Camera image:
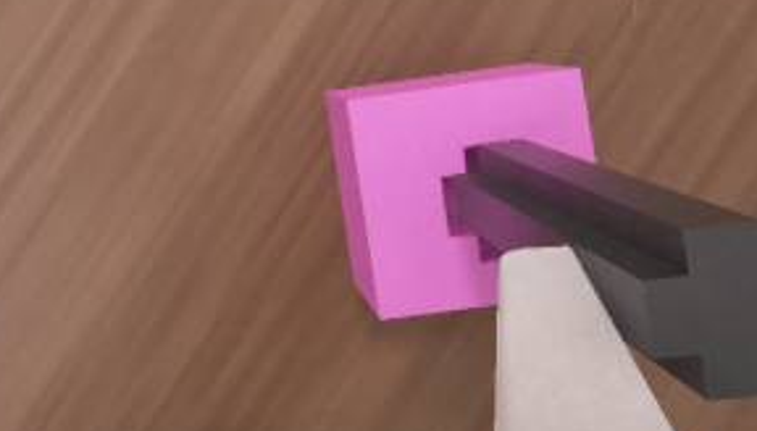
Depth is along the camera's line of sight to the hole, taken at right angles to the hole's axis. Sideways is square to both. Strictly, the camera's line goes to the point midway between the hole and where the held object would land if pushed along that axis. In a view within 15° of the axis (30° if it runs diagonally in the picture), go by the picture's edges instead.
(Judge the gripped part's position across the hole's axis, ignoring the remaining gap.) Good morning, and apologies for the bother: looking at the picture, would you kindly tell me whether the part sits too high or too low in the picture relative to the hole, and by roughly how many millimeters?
Too high, by 1.4 mm

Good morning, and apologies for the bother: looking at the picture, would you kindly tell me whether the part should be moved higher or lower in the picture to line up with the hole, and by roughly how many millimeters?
Lower, by 1.4 mm

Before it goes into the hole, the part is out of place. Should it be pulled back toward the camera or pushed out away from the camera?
Pushed out

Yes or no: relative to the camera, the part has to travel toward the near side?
No

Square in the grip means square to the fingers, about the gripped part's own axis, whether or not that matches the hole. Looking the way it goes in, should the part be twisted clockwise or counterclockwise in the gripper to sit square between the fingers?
It should be twisted clockwise in the gripper.

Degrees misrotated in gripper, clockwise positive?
-3°

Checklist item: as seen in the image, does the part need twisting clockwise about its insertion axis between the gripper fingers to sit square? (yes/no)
Yes
